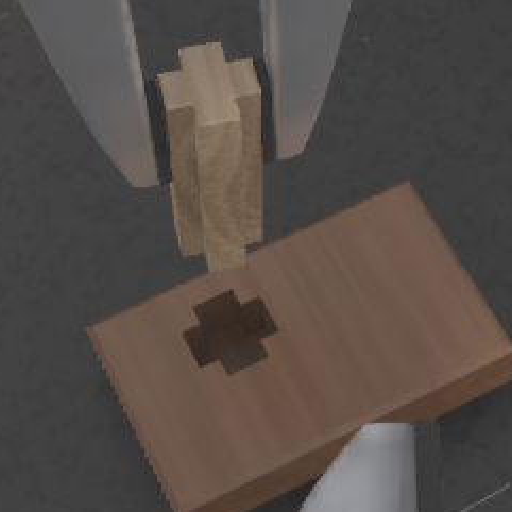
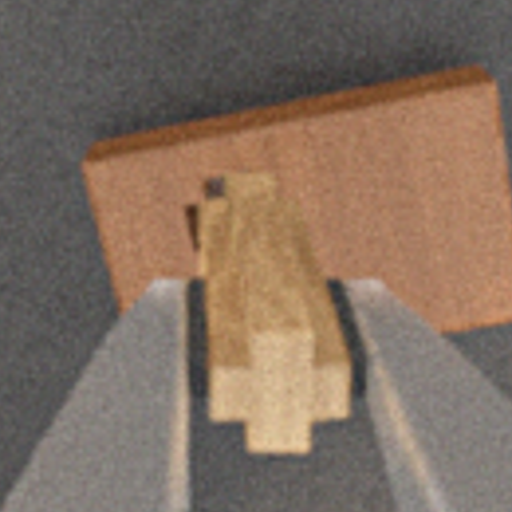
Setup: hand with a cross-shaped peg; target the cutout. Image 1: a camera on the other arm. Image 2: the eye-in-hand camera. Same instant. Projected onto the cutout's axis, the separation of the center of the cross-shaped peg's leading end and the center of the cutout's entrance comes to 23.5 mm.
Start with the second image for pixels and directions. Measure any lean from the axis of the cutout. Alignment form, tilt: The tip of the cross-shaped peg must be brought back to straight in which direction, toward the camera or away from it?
The tip must be brought back 2.5° away from the camera.
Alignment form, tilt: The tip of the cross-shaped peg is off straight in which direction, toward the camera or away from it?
The tip is off straight by 2.5° toward the camera.
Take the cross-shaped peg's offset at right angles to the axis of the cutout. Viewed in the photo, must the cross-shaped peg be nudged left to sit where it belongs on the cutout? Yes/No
Yes
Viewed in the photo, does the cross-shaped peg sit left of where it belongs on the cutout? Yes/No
No
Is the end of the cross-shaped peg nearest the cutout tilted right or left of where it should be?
left
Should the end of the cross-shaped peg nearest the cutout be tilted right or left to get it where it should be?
right
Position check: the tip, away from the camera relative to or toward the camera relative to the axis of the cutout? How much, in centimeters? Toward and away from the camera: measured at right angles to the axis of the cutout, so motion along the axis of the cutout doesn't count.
0.89 cm toward
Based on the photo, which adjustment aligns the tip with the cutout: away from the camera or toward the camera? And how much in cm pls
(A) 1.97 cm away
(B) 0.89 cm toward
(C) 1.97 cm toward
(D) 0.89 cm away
D
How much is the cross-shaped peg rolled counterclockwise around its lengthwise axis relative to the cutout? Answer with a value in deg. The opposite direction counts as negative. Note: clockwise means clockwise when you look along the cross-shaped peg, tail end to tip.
-12.6
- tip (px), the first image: (218, 234)
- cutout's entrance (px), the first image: (230, 331)
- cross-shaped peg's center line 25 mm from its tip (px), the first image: (214, 165)
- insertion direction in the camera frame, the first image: [0.01, 0.46, 0.89]
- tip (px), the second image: (248, 219)
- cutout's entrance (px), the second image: (235, 219)
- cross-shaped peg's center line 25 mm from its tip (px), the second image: (261, 291)
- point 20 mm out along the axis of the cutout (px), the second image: (233, 262)
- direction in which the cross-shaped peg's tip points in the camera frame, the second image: [-0.02, -0.37, 0.93]
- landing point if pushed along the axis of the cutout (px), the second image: (249, 174)
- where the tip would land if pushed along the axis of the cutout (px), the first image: (232, 291)
